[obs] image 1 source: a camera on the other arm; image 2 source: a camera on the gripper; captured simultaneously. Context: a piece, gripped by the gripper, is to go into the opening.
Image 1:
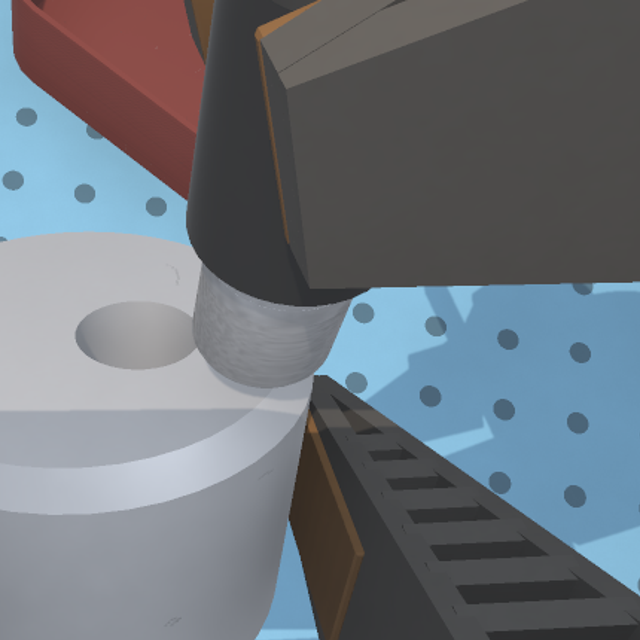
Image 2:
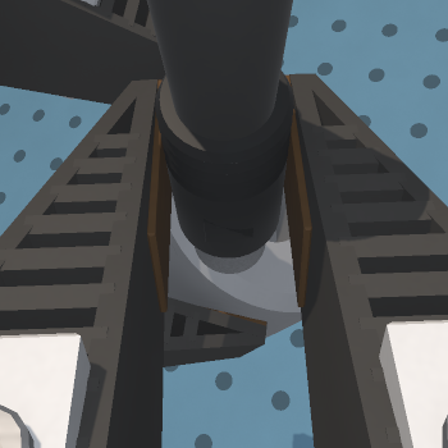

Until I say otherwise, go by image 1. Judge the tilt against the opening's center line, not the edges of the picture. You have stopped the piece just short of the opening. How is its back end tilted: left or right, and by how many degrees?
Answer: Right, 4°
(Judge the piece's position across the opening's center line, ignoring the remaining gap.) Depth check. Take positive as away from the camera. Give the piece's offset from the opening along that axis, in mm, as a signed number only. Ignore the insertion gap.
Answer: -6.3
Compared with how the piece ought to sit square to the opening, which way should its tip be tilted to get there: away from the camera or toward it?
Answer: Toward it
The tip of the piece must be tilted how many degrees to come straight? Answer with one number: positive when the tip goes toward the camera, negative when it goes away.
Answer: +20°
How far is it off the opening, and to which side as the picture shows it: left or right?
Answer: 10.4 mm to the right
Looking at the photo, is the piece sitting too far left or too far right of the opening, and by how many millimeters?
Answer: Too far right, 10.4 mm
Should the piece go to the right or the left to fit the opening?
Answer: It should go to the left.
